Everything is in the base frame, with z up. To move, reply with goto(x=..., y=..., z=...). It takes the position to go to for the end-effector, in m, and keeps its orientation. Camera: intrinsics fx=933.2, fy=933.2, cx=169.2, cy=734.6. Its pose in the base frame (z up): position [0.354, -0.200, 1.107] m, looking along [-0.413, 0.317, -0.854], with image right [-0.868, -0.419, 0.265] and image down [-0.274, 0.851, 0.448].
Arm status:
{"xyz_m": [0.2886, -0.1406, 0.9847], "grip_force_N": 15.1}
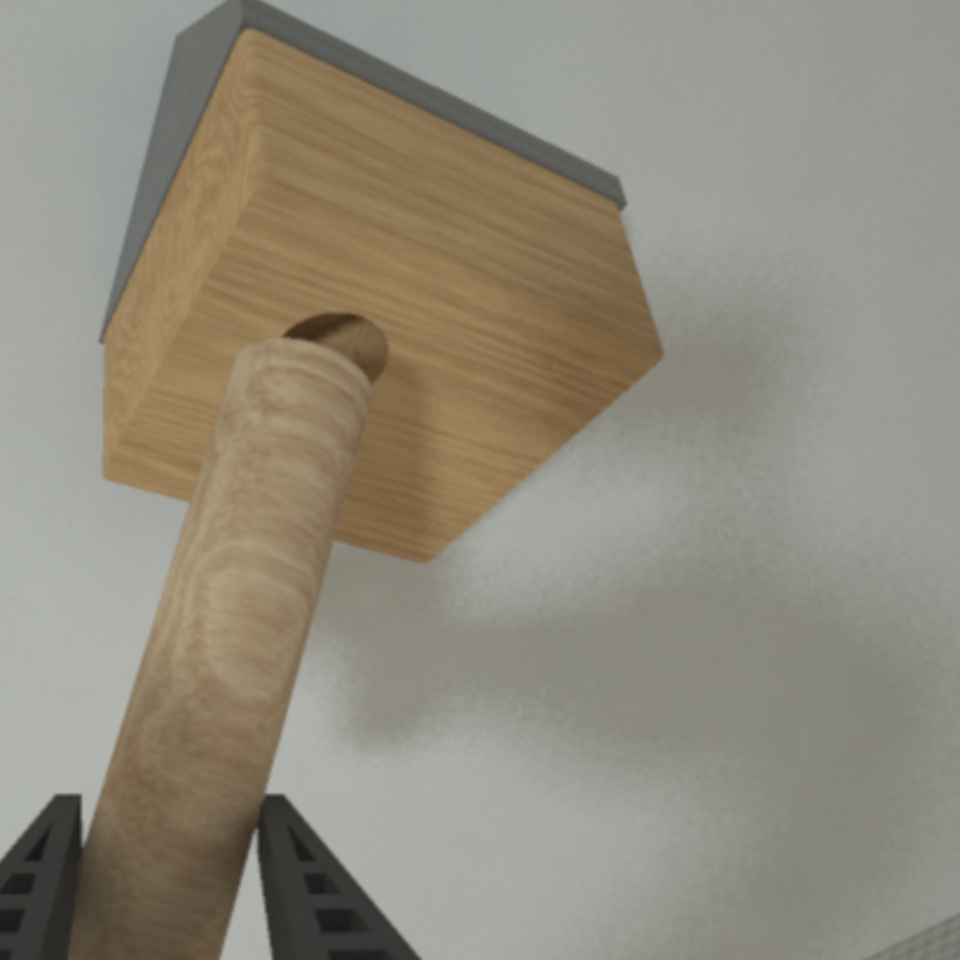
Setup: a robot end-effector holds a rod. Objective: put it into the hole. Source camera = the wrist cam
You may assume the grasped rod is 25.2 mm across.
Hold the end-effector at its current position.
goto(x=0.2886, y=-0.1406, z=0.9847)

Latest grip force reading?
15.1 N

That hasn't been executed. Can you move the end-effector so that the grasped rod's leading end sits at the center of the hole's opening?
goto(x=0.2698, y=-0.1497, z=0.9489)
